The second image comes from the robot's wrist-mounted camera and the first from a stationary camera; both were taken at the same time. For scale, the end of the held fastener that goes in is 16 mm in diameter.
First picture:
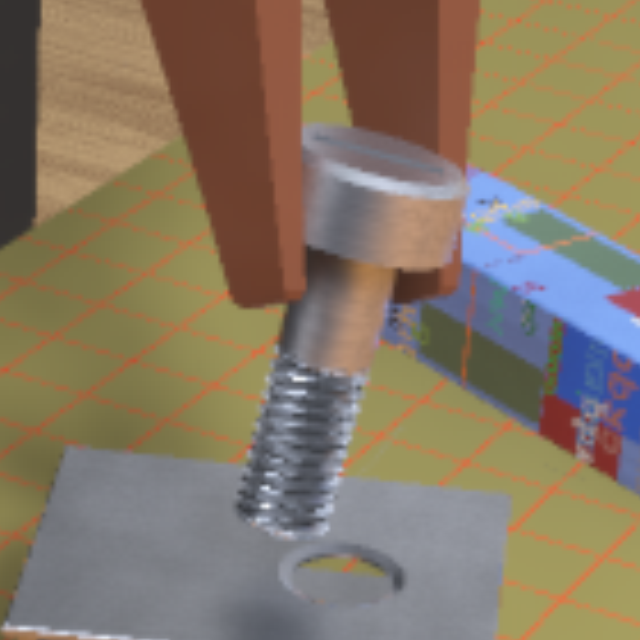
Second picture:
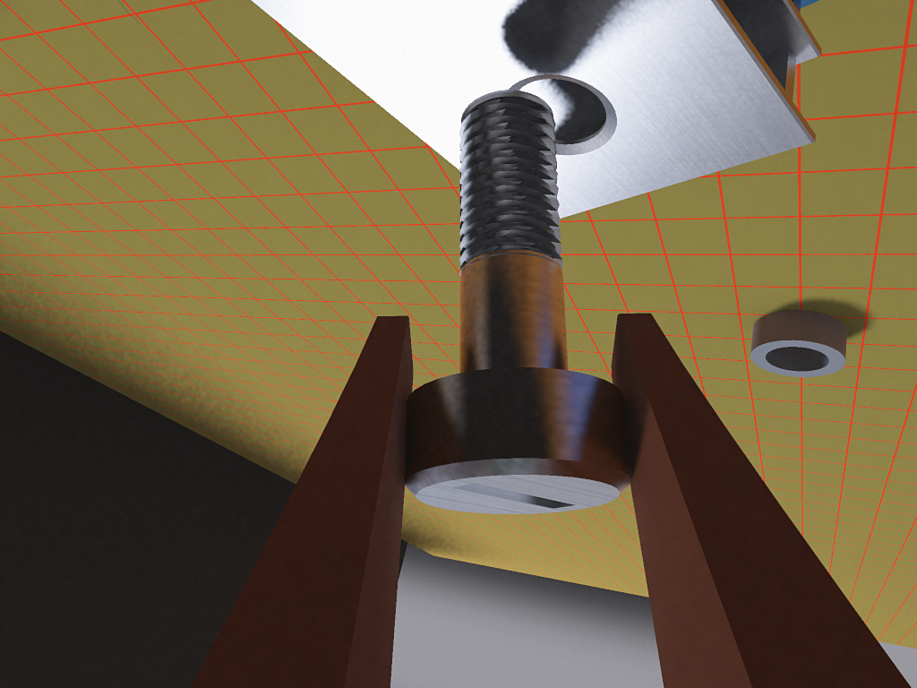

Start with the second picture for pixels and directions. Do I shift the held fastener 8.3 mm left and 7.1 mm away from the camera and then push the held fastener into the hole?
Not yet. That move goes the wrong way. Swing the held fastener's back end 13.2 deg left, pivoting on its leading end. Shift the held fastener 8.3 mm right and 7.1 mm away from the camera. Then push it straight in.
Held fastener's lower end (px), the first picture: (279, 521)
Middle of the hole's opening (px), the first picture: (341, 574)
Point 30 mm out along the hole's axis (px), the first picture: (356, 410)
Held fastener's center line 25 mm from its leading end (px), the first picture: (317, 378)
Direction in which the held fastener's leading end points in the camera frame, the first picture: [-0.24, 0.86, 0.45]
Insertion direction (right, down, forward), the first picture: [-0.07, 0.81, 0.58]
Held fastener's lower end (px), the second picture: (507, 119)
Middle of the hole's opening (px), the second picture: (557, 117)
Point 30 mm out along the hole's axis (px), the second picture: (524, 262)
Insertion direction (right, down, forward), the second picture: [0.23, -0.90, 0.37]
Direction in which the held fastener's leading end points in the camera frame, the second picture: [0.00, -0.93, 0.38]
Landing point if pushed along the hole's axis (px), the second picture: (517, 79)
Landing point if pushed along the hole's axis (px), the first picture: (275, 567)
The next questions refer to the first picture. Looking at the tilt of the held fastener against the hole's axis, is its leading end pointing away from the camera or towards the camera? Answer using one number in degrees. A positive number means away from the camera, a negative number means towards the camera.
-8.7
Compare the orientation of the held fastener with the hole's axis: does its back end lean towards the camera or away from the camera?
Away
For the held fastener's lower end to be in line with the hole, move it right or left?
Right
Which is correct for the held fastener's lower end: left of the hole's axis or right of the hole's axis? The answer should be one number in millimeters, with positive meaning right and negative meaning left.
-10.9
